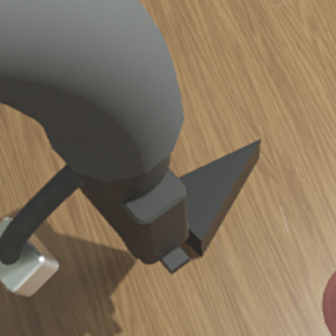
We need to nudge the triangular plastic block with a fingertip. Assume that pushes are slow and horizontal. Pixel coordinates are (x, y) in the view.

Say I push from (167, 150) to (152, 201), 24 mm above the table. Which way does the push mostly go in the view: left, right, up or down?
down

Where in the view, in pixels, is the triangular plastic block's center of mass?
(204, 198)

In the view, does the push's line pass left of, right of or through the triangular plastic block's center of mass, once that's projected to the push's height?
Left of it

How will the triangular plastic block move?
It slides, and turns counterclockwise by about 15° (seen from above).
